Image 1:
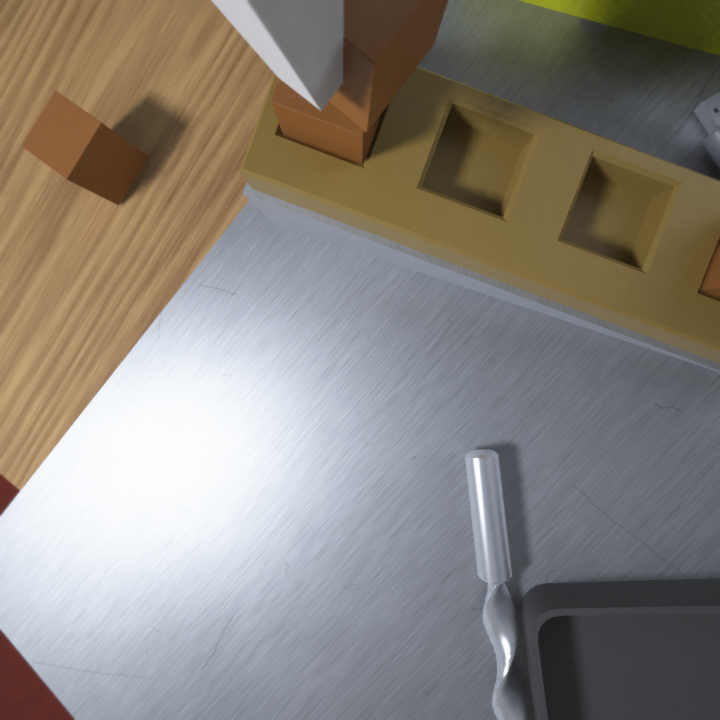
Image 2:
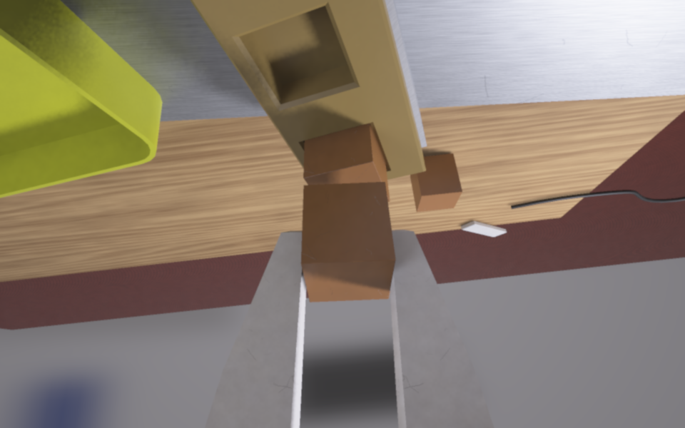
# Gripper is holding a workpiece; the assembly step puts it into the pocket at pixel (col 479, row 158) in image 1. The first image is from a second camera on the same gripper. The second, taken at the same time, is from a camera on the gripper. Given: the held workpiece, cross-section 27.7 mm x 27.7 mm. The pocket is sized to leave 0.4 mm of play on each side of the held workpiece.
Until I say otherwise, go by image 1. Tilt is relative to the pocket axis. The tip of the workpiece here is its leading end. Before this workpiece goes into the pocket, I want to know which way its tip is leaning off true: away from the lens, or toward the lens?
Away from the lens

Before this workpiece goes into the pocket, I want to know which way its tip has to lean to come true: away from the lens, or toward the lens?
Toward the lens

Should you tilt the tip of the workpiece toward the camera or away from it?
toward

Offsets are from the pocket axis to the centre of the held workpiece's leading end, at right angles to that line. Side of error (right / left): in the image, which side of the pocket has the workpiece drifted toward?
Left

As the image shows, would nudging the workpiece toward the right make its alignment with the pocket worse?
No

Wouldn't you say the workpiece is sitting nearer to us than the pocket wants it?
No

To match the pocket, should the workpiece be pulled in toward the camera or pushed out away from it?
Pulled in

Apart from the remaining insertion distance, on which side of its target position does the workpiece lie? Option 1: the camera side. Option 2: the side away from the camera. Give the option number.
2

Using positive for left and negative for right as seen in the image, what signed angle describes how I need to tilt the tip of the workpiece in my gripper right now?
-3°

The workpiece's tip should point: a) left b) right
b

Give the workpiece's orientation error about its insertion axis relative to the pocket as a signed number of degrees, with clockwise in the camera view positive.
18°

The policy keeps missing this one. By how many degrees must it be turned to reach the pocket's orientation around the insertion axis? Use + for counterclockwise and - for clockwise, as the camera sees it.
18°

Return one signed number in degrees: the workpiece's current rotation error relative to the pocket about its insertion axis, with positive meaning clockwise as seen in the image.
18
